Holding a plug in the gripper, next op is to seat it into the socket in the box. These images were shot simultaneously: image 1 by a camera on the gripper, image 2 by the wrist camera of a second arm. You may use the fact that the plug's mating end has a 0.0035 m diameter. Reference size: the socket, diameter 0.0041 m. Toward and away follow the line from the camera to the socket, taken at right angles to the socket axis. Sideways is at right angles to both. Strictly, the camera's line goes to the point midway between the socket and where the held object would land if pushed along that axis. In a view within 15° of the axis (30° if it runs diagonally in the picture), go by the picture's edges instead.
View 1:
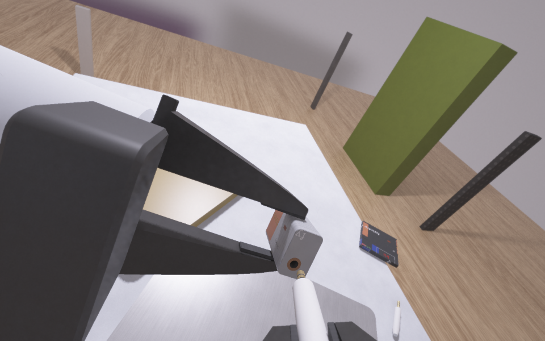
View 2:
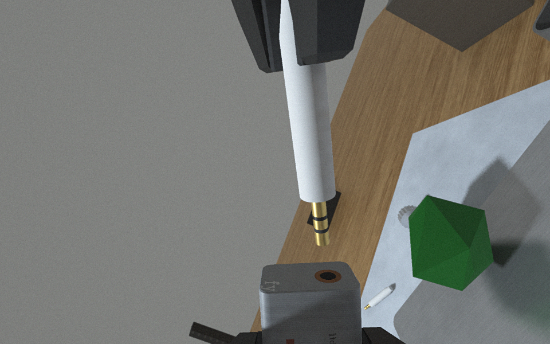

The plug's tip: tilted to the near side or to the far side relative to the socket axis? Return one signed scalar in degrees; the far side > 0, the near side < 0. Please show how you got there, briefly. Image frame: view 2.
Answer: If it were straight, the plug would be seen about 69° from end-on
It's seen about 54° from end-on
Its back end leans 69 - 54 = 15° to the near side, so its tip points to the far side
Final answer: 15

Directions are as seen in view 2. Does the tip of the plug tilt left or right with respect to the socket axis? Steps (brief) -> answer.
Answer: Tip at (322, 243)
30 mm back along its center line: (310, 128)
If it were straight, that would be at (317, 125)
The difference has a component of 6.6 px left
At about 4.35 px/mm, that's 6.6 / 4.35 = 1.5 mm
Its back end leans asin(1.5 / 30) = 3° that way, so its tip points right
Final answer: Right

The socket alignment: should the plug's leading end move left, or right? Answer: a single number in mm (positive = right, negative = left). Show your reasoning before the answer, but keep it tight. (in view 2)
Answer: Tip at (322, 243), socket at (327, 276)
Gap along the axis ≈ 8.5 mm
Pushed straight in, it lands at (324, 275)
Its miss has a component of 3.8 px left
Scale that way ≈ 3.93 px/mm
Offset = 3.8 / 3.93 = 1.0 mm
Final answer: 1.0
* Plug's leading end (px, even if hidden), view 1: (300, 273)
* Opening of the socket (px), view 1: (294, 264)
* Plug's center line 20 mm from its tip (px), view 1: (304, 296)
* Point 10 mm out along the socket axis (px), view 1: (299, 277)
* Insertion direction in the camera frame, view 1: [-0.16, -0.20, 0.97]
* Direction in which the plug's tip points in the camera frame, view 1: [0.03, -0.02, 1.00]
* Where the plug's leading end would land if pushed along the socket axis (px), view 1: (295, 262)
